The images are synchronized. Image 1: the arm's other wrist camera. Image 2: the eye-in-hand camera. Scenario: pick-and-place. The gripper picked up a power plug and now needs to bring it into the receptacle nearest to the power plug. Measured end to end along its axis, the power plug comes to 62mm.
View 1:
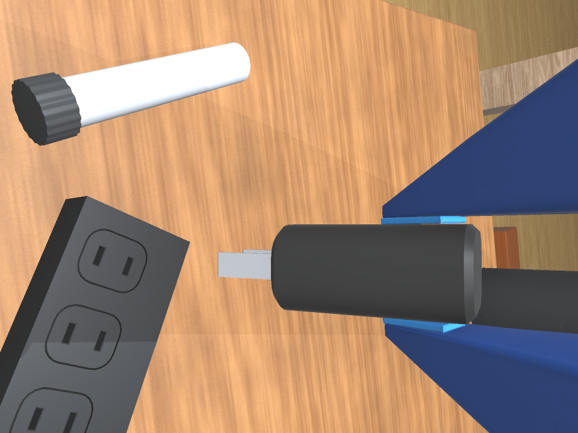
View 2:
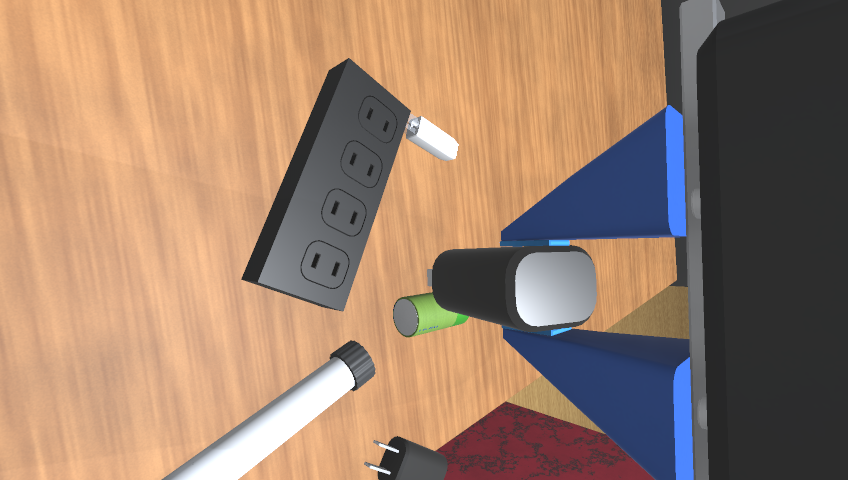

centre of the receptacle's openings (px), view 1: (114, 261)
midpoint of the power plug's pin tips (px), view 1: (231, 262)
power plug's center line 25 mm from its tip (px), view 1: (317, 265)
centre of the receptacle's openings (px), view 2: (326, 264)
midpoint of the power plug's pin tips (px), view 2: (443, 276)
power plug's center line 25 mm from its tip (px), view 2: (477, 280)
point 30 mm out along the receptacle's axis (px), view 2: (358, 266)
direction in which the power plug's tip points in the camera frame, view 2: [-0.40, 0.04, 0.92]
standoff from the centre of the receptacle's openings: 80.3 mm
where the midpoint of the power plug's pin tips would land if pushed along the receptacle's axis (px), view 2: (334, 269)
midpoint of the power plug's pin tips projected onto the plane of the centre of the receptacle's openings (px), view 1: (102, 255)
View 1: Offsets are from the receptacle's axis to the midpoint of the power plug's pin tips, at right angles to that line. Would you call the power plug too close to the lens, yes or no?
Yes
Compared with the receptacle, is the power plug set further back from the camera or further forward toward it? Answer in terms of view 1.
Further forward
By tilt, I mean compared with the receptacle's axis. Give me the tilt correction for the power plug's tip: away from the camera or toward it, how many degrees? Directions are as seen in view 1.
Away from the camera, 20°
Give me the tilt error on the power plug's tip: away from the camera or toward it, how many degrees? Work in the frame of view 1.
Toward the camera, 20°
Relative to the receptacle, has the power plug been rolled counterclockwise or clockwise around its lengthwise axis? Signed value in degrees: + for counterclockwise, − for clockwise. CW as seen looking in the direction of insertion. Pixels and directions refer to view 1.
+23
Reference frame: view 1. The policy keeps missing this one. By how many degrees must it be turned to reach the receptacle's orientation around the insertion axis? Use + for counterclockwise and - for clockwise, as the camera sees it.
-23°
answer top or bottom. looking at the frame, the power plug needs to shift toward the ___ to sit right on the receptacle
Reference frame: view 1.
bottom
